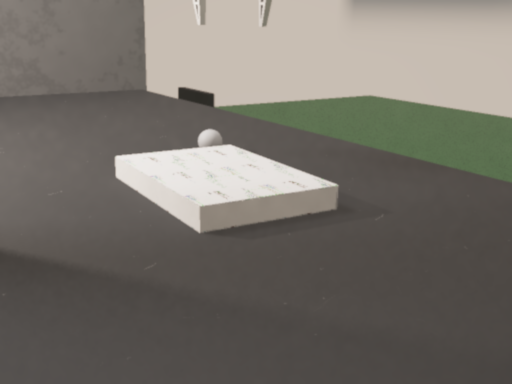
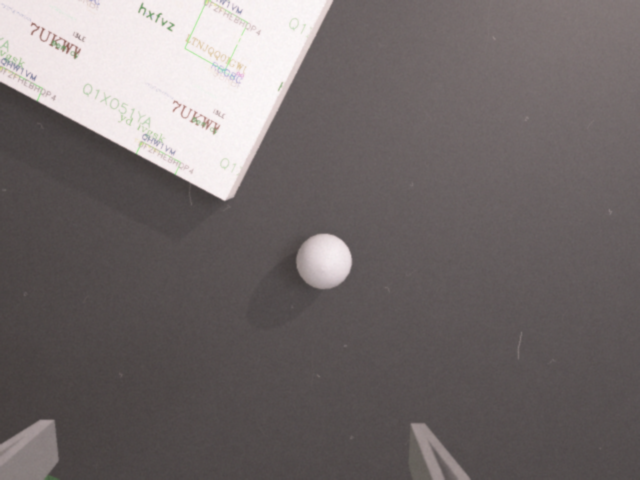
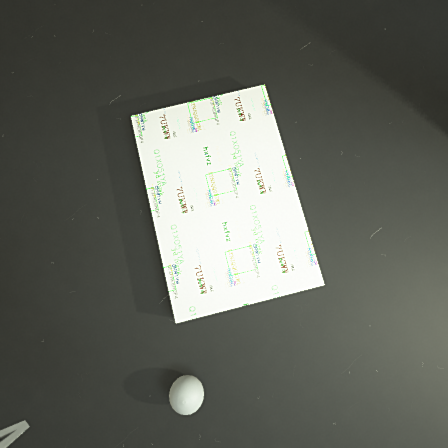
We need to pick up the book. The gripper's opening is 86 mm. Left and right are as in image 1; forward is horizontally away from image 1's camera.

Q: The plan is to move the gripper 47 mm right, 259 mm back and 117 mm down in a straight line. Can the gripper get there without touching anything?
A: Yes.
